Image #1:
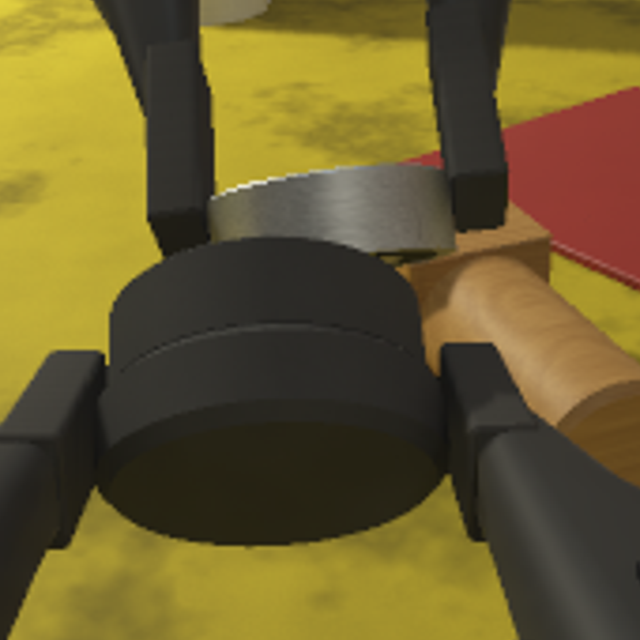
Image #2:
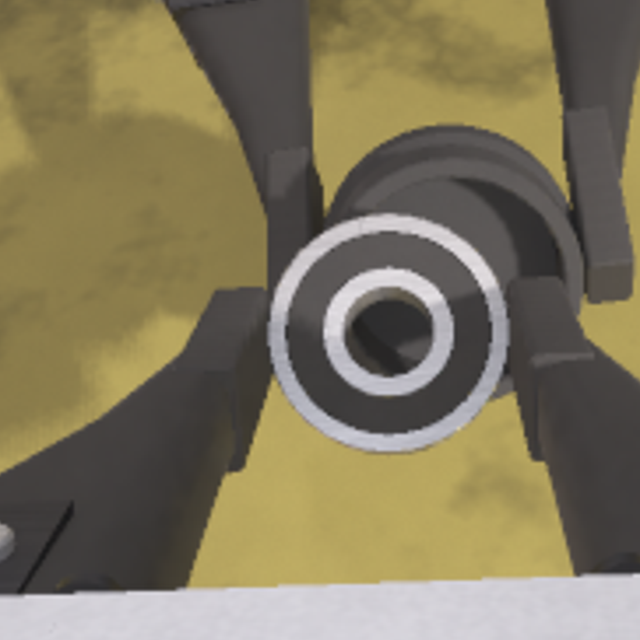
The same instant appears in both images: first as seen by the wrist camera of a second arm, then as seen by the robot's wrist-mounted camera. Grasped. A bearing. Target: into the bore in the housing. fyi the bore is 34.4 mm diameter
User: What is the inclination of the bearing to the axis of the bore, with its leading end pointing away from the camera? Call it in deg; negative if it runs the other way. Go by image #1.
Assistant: +28

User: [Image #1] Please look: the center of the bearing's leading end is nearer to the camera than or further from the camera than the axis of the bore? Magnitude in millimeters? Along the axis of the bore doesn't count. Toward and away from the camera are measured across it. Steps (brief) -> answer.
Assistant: Image #1: leading end at (336, 267), bore at (265, 322)
Image #2: leading end at (390, 341), bore at (453, 288)
Let g be the gap along the axis, d the offset away from image #1's camera, and s the offset to the right in image #1
s ≈ 10.1 mm
In image #1 it looks 7.1 mm out along the axis: 0.86 g - 0.5 d + 0.02 s = 7.1
In image #2 it looks 6.7 mm out along the axis: 0.31 g + 0.95 d - 0.01 s = 6.7
Solving: g = 10.2 mm, d = 3.8 mm
=> 3.8 mm further

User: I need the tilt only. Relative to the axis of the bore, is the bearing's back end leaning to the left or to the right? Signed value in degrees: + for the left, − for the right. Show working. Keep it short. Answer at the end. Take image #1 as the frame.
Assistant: Leading end at (336, 267)
10 mm back along its center line: (327, 195)
If it were straight, that would be at (330, 208)
The difference has a component of 3.7 px to the left
At about 7.12 px/mm, that's 3.7 / 7.12 = 0.5 mm
Its back end leans asin(0.5 / 10) = 3° that way, so its leading end points to the right
=> +3

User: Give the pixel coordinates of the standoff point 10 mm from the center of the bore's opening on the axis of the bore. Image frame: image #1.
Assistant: (261, 258)

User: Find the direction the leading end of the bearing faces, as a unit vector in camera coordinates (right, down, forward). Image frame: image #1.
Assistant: [0.12, 0.99, 0.01]

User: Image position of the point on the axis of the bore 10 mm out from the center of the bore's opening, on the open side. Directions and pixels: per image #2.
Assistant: (455, 308)

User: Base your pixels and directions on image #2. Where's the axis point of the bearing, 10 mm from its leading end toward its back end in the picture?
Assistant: (388, 332)

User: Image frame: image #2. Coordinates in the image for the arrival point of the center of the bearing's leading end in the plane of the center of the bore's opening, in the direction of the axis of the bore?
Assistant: (391, 318)

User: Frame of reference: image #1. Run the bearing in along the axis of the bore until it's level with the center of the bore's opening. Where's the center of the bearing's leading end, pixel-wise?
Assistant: (342, 330)

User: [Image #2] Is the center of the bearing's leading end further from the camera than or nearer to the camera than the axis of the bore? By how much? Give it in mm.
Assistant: 4.7 mm further

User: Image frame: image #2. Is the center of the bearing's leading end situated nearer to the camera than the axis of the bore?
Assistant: no

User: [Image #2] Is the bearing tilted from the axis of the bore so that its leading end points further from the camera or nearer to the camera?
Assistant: further

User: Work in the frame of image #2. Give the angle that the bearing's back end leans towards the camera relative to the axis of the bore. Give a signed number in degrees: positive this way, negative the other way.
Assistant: +28

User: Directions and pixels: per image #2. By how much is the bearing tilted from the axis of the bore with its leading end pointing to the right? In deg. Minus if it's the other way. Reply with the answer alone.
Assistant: -1
